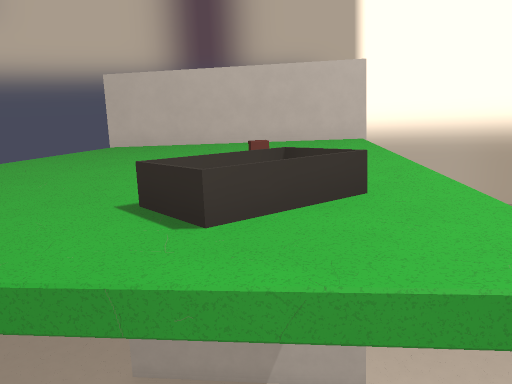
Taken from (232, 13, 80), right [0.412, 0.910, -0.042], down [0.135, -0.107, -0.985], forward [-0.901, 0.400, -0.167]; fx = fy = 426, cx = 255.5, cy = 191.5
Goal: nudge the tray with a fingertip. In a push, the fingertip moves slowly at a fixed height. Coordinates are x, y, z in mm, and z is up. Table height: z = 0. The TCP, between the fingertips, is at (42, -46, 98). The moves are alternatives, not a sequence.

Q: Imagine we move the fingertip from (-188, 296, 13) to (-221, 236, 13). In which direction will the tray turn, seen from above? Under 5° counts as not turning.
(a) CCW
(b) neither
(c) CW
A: a

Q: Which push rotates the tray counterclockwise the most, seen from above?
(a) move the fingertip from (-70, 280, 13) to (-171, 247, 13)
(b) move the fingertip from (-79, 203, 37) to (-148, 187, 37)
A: (a)

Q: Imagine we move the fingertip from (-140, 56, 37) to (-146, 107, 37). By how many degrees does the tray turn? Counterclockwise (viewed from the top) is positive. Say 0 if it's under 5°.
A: 0

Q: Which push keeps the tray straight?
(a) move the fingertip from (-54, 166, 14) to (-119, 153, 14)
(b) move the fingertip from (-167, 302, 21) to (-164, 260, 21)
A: (b)

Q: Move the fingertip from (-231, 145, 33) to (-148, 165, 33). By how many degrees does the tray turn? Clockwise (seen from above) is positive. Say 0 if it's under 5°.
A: -18

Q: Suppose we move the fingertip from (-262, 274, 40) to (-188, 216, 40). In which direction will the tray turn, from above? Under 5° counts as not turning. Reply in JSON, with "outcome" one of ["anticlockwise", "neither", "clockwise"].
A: {"outcome": "clockwise"}

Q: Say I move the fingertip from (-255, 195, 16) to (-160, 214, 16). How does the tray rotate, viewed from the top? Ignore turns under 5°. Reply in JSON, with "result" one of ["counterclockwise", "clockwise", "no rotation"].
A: {"result": "clockwise"}

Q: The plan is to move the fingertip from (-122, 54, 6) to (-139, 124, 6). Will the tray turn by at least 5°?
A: No
